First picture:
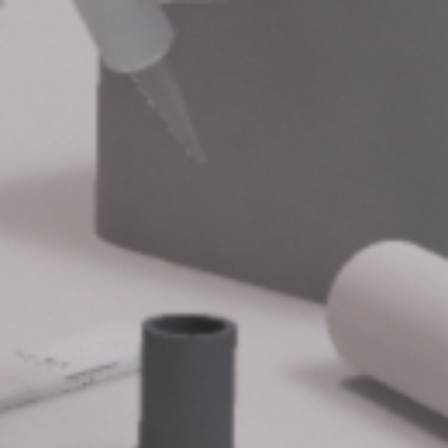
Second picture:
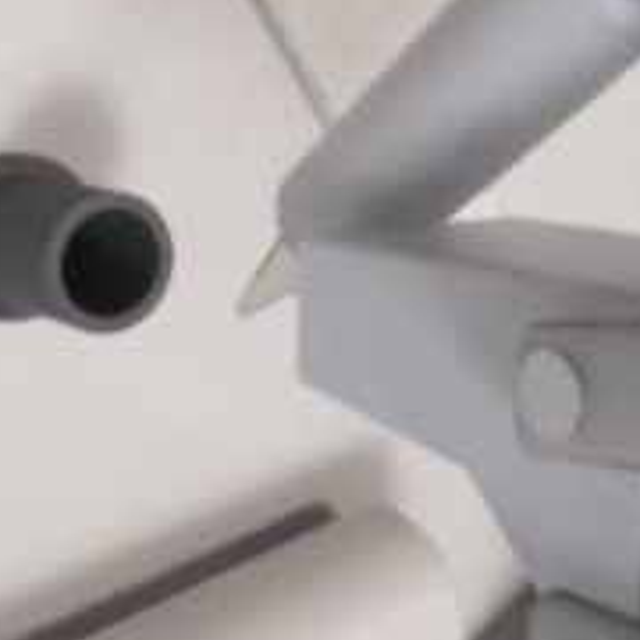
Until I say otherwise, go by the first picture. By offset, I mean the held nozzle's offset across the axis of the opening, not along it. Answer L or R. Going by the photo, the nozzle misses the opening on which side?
R
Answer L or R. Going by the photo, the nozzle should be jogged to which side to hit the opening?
L
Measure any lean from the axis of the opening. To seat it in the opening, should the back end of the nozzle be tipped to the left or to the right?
right
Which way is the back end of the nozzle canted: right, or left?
It's canted left.
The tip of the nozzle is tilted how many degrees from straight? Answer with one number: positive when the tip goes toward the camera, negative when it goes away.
-17°
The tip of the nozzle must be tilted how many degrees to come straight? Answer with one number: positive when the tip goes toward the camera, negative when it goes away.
+17°
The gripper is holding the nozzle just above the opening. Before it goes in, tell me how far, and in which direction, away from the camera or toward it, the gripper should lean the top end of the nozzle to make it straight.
17 degrees, away from the camera
